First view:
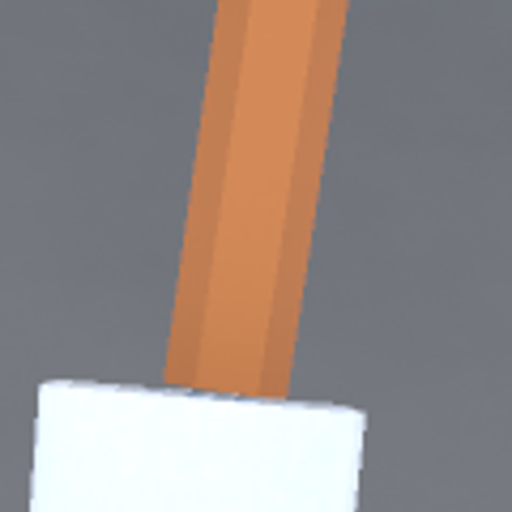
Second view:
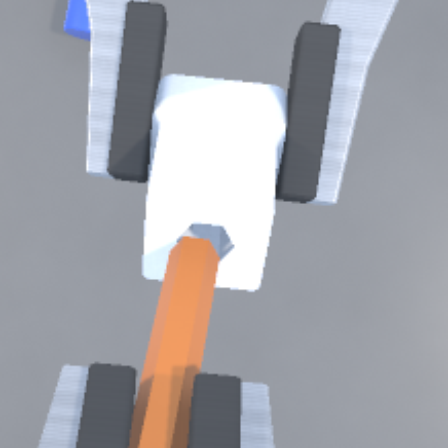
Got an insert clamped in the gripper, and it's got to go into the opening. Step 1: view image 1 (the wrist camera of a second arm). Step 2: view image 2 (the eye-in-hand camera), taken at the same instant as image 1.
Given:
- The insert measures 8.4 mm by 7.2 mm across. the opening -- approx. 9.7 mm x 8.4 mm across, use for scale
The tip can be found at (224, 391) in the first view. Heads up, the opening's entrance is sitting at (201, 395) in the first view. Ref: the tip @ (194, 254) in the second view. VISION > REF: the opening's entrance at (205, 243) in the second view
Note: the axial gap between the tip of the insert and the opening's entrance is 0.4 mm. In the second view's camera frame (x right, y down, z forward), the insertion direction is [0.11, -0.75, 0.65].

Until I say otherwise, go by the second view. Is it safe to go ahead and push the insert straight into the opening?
No. Swing the insert's rear end 3° right, pivoting on its tip. Move the insert 2 mm right and 2 mm toward the camera. Then slide it straight in.
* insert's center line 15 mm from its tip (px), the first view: (258, 163)
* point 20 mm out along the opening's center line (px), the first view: (230, 83)
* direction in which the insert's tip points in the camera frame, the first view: [-0.14, 0.97, 0.17]
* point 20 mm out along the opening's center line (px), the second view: (195, 332)
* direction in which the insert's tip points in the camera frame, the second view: [0.16, -0.74, 0.65]
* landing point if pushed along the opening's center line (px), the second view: (195, 252)
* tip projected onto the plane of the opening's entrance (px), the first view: (224, 396)
